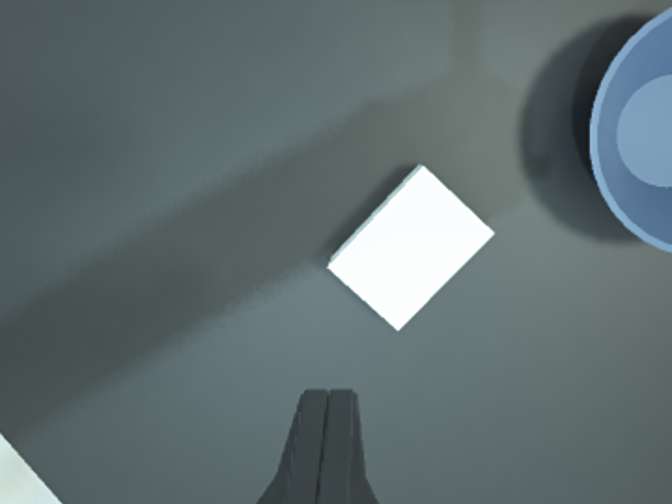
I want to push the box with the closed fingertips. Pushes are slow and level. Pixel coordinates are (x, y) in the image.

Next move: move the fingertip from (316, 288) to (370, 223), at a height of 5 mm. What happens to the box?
It slides, and turns clockwise by about 35° (seen from above).
